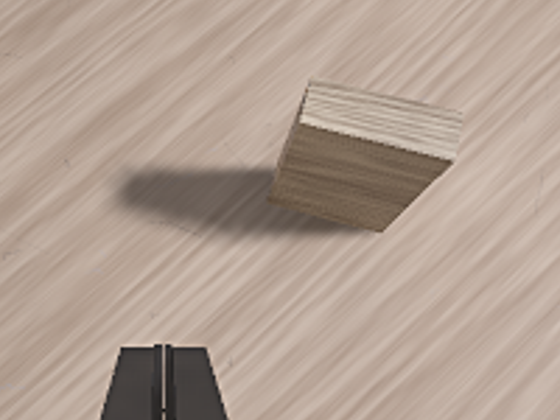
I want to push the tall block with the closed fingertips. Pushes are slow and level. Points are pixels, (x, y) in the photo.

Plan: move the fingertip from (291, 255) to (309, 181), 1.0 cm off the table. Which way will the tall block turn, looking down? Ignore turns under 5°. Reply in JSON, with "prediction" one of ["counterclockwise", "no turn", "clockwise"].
{"prediction": "clockwise"}
